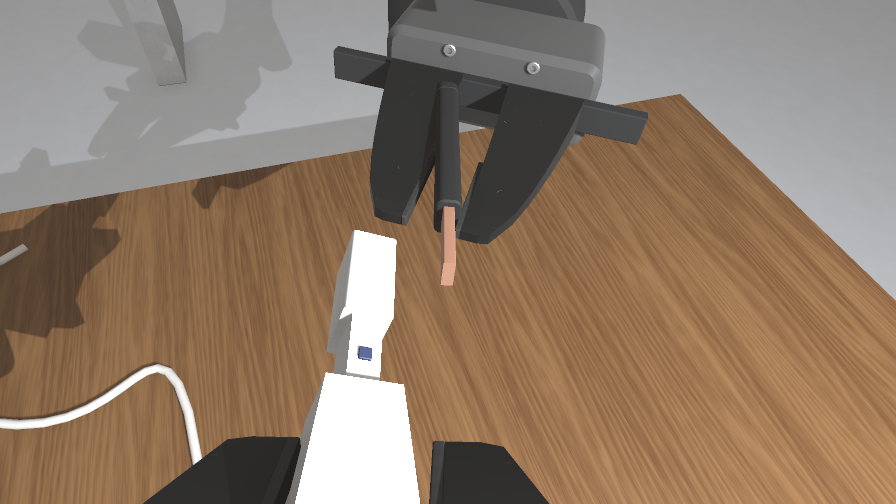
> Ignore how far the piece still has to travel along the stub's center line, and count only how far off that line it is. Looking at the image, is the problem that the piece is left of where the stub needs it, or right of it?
It's left of it.

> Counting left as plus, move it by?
-19.2 mm

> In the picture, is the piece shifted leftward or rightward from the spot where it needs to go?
It's shifted leftward.

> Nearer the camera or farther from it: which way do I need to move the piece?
Farther from it.

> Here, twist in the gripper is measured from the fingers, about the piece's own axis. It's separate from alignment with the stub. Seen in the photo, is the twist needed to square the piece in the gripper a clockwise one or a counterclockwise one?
It's a counterclockwise twist.

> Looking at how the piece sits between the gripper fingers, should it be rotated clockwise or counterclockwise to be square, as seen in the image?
Counterclockwise

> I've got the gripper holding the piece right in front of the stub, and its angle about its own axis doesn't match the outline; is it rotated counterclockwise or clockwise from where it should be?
It's rotated 16° clockwise from where it should be.

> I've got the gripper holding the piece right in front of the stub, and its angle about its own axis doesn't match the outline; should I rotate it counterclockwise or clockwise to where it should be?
Rotate it 16° counterclockwise.

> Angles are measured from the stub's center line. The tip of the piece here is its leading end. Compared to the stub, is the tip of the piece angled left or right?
Left.
